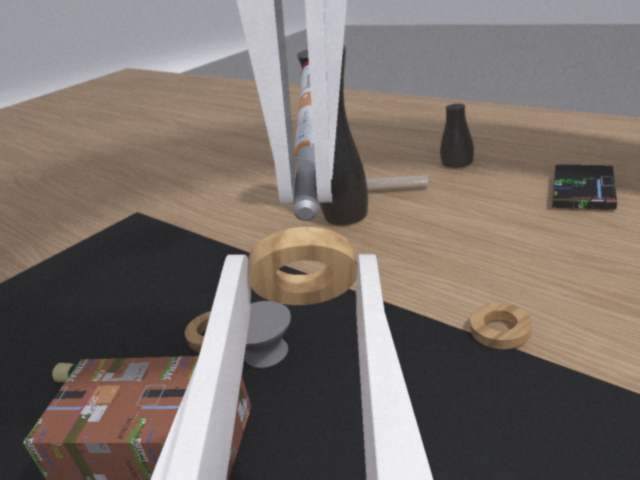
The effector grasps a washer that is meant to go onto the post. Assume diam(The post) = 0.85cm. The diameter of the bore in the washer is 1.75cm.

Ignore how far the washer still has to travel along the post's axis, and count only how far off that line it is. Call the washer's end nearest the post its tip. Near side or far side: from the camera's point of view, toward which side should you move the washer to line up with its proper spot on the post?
Far side
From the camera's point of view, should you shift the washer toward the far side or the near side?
The far side
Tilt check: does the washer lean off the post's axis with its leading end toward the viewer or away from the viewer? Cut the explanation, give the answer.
Toward
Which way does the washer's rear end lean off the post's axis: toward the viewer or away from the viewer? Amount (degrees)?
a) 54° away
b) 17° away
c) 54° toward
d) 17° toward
b
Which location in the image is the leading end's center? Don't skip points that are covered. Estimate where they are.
[302, 259]
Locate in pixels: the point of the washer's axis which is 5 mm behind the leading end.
[303, 273]
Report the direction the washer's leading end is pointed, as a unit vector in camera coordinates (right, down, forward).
[-0.08, -0.80, 0.59]
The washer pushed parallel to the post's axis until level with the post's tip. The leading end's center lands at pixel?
[304, 209]
